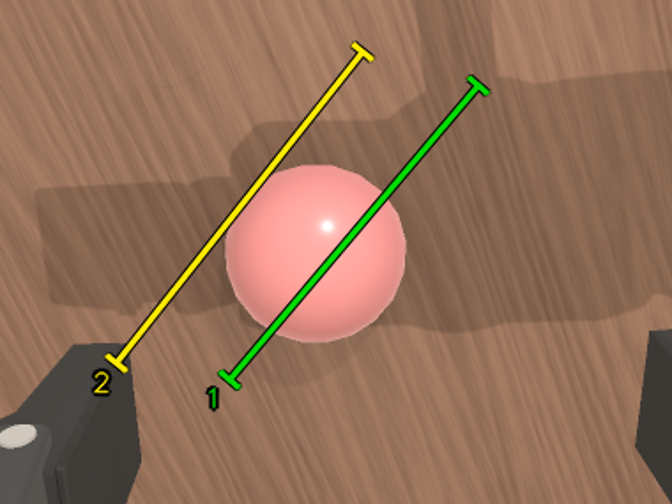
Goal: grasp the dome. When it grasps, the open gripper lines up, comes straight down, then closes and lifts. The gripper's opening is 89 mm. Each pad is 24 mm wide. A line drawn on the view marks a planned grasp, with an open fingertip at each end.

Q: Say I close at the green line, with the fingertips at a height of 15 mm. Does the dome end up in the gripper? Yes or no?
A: No
